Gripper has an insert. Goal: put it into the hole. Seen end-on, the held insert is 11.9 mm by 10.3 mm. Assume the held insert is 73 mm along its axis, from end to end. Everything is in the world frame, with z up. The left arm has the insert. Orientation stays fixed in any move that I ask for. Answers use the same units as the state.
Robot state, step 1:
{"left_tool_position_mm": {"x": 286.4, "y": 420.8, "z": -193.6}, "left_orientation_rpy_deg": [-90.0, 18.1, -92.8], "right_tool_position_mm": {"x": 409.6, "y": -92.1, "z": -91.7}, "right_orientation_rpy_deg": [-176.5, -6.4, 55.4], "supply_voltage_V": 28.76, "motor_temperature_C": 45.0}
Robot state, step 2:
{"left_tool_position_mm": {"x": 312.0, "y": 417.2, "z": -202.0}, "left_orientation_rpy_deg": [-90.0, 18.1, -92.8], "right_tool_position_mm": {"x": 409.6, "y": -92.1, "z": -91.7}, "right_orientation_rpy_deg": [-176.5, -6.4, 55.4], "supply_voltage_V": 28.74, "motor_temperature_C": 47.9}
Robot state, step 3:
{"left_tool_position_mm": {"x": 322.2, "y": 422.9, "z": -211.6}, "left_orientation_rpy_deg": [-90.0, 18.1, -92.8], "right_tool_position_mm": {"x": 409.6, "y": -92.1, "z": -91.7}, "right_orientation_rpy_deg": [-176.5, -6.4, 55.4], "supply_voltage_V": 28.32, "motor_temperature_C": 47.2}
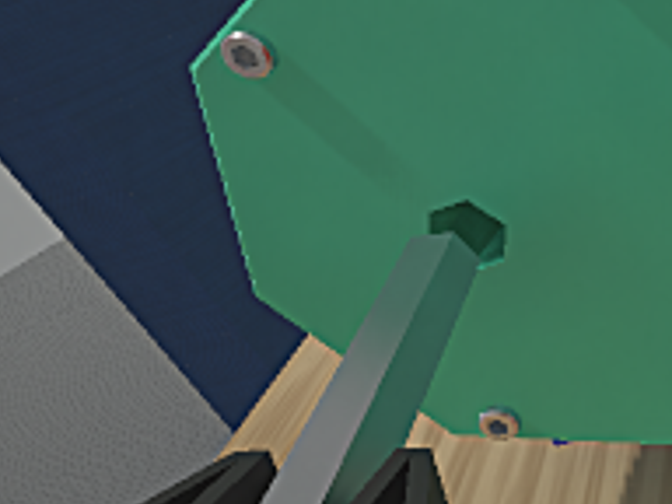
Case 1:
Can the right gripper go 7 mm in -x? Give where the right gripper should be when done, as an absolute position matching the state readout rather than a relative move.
{"x": 402.6, "y": -92.1, "z": -91.7}
